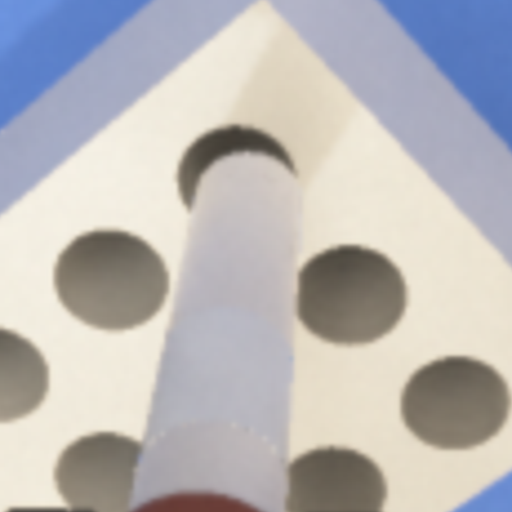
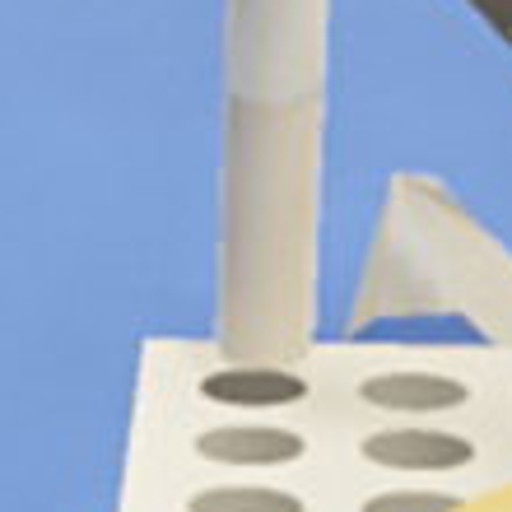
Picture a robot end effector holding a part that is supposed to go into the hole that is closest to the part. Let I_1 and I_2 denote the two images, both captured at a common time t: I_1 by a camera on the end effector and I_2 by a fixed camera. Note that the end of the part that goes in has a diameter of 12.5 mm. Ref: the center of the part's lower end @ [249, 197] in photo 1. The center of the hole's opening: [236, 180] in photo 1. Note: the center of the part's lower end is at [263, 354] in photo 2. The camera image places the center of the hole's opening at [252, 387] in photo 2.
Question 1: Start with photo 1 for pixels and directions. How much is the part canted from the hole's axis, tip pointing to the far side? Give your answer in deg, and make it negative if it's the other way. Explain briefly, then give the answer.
If it were straight, the part would be seen about 26° from end-on
It's seen about 26° from end-on
Its back end leans 26 - 26 = 0°
Answer: 0

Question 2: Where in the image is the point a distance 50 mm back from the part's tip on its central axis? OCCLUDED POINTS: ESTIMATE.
[215, 448]

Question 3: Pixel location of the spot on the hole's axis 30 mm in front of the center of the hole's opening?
[217, 305]

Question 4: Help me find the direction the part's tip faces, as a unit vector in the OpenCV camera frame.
[-0.01, -0.40, 0.92]

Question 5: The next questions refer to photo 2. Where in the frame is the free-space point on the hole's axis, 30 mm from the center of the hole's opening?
[260, 172]

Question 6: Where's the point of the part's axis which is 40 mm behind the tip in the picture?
[275, 64]

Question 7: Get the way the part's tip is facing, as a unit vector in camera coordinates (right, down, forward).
[0.06, 0.91, 0.41]

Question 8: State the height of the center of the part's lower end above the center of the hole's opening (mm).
4.3 mm

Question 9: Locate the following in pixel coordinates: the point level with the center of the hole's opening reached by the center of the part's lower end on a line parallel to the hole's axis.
[262, 384]

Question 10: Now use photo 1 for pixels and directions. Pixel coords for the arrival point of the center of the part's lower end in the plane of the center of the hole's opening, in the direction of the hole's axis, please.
[251, 182]

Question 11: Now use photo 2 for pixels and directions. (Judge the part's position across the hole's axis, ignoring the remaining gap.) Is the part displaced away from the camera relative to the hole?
Yes

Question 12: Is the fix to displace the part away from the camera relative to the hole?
No
